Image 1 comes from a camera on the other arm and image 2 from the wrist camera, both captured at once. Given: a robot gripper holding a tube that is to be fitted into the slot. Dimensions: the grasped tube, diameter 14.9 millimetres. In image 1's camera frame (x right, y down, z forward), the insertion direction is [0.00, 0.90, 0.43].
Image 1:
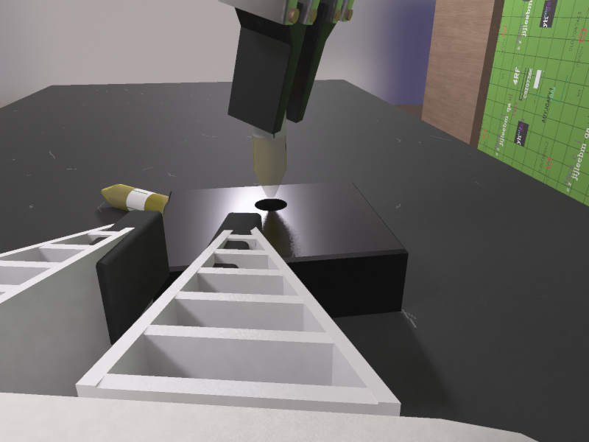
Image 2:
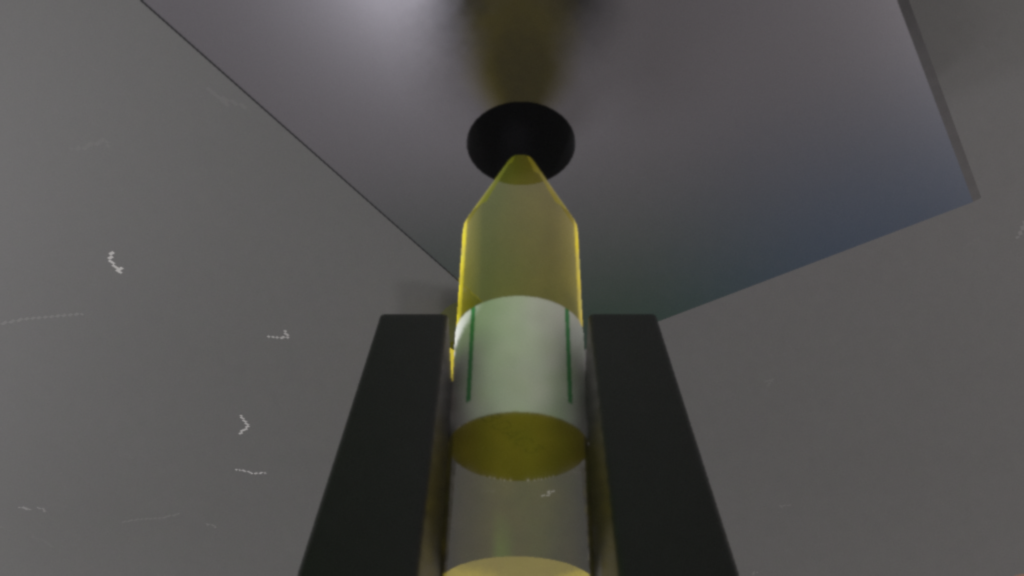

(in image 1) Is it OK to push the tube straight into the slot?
Yes. It's lined up and straight, so guide it straight in.
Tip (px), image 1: [270, 196]
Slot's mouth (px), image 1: [270, 204]
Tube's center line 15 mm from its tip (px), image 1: [270, 165]
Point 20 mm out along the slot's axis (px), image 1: [270, 164]
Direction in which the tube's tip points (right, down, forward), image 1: [0.00, 0.91, 0.42]
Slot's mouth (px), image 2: [521, 145]
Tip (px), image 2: [521, 164]
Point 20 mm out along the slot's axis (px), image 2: [520, 248]
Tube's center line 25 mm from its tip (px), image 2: [519, 305]
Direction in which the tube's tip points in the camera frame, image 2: [0.01, -0.77, 0.64]
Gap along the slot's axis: 4 mm
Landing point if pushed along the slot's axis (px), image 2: [521, 145]
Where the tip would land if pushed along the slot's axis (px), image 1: [270, 204]
